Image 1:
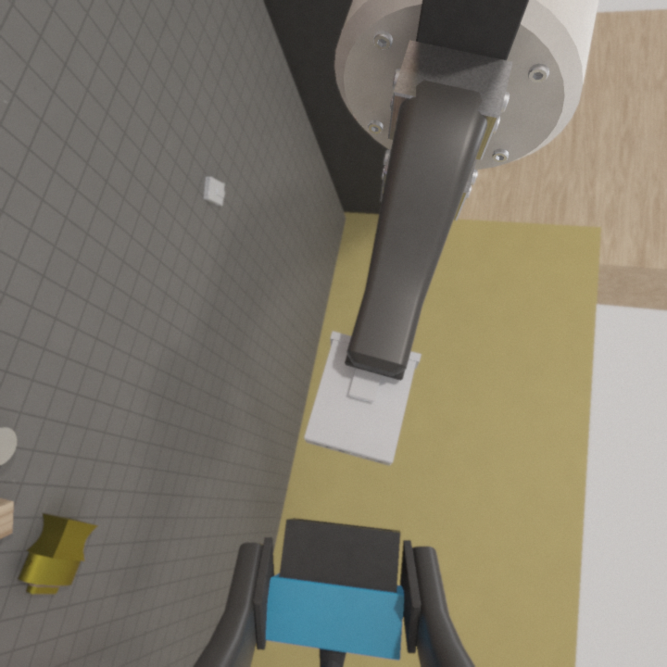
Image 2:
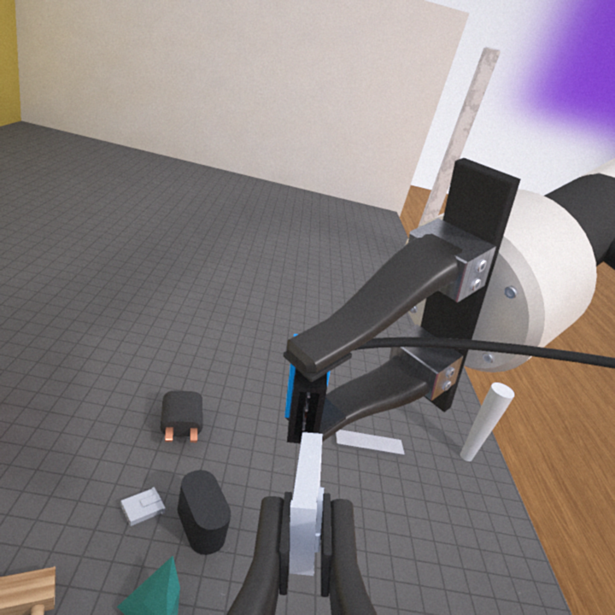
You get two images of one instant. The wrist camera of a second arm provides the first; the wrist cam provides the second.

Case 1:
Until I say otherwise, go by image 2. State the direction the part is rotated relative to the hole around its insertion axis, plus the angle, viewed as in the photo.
counterclockwise, 5.4°
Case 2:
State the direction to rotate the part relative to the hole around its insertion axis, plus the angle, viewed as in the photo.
clockwise, 5.4°
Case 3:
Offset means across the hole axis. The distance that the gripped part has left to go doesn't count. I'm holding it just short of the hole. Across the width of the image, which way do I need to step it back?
To the left.
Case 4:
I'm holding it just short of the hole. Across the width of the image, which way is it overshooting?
To the right.
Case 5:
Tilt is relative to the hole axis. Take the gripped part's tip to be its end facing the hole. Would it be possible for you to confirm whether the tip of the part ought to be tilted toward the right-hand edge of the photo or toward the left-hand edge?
It ought to be tilted toward the left-hand edge.
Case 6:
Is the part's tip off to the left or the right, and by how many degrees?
The right, 3.4°
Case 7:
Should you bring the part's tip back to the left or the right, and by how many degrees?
The left, 3.4°
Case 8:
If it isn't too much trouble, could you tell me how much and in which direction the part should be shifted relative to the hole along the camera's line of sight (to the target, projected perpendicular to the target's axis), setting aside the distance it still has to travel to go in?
0.9 mm toward the camera
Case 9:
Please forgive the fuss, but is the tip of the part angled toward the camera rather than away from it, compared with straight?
No
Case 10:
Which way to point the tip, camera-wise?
Toward the camera.
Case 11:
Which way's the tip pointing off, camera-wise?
Away from the camera.
